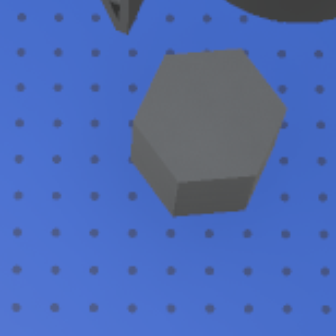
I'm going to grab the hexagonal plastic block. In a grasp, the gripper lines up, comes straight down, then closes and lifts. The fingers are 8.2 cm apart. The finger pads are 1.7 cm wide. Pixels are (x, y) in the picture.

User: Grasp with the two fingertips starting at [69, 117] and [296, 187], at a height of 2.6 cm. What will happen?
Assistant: It's held firmly, and lifts cleanly.
